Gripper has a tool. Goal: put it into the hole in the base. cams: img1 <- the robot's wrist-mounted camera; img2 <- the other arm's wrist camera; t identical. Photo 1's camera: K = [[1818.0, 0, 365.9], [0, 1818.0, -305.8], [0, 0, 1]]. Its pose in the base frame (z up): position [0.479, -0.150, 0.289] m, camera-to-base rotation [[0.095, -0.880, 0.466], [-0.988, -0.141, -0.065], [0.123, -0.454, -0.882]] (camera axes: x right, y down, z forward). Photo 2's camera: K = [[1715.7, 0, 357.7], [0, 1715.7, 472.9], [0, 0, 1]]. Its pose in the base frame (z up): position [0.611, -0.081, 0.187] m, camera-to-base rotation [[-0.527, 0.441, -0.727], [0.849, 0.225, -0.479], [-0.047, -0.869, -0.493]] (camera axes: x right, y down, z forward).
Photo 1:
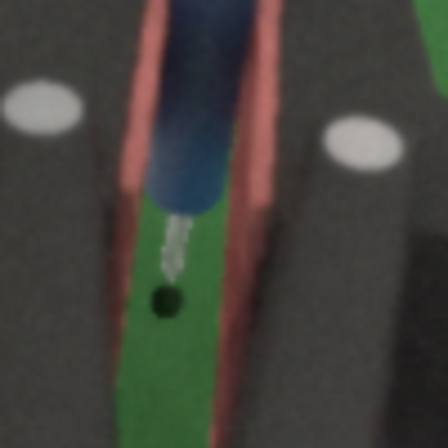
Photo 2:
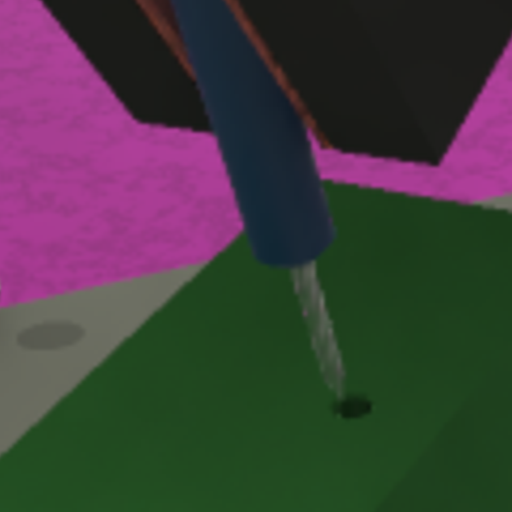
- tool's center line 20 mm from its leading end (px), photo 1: (188, 159)
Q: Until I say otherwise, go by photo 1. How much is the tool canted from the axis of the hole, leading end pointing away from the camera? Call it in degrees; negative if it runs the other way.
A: -7.0
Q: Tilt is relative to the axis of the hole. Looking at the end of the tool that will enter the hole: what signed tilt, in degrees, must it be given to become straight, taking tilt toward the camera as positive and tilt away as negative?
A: -7.0°
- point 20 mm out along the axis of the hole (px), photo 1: (180, 210)
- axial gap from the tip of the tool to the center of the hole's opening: 1.5 mm
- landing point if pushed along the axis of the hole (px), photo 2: (344, 414)
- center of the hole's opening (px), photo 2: (352, 405)
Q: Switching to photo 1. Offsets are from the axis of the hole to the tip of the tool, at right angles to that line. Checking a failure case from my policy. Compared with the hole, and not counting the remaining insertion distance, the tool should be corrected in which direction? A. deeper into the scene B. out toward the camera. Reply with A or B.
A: B
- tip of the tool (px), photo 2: (341, 399)
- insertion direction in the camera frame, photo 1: [-0.14, 0.61, 0.78]
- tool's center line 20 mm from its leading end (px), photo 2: (282, 205)
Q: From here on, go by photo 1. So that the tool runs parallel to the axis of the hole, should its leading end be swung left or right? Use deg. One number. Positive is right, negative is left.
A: 0.1
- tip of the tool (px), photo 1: (170, 280)
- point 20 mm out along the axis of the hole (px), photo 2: (313, 196)
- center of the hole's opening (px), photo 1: (166, 300)
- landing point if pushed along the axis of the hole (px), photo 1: (169, 286)
